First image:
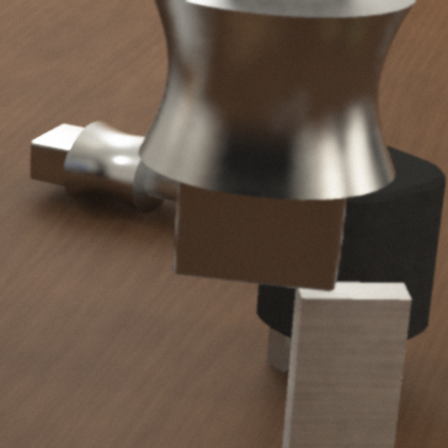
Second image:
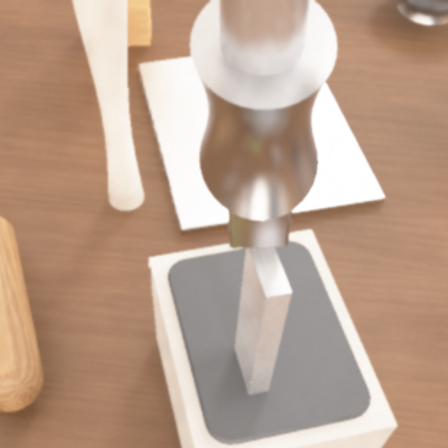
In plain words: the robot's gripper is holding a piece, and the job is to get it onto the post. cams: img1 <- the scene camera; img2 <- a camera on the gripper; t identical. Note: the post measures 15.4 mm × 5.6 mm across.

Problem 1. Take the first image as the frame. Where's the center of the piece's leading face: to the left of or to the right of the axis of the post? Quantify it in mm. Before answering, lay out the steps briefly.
Lower end at [257, 263], post at [353, 290]
Gap along the axis ≈ 3.6 mm
Pushed straight on, it lands at [255, 287]
Its miss has a component of 97.6 px to the left
Scale that way ≈ 7.14 px/mm
Offset = 97.6 / 7.14 = 13.7 mm
=> 13.7 mm left

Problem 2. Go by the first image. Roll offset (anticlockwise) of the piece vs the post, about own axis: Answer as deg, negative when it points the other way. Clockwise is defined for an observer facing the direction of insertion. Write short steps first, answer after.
Across its lower end, its midline runs from [178, 254] to [337, 272]
Matched to the post, that would run from [177, 262] to [337, 264]
So it's rolled about 13° clockwise
=> -13

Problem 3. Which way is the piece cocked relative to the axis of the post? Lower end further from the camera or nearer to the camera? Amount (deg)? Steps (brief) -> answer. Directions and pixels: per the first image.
Lower end at [257, 263]
30 mm back along its center line: [274, 58]
If it were straight, that would be at [272, 54]
The difference has a component of 4.1 px nearer to the camera
At about 2.11 px/mm, that's 4.1 / 2.11 = 1.9 mm
Its upper end leans asin(1.9 / 30) = 4° that way, so its lower end points further from the camera
=> 4° further
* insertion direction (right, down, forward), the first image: [-0.03, 0.90, 0.44]
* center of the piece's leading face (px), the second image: [256, 209]
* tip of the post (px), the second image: [268, 266]
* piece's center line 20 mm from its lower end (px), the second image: [258, 136]
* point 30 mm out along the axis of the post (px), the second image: [287, 157]
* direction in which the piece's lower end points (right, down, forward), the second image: [0.07, 0.50, 0.86]
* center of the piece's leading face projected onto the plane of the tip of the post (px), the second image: [254, 220]
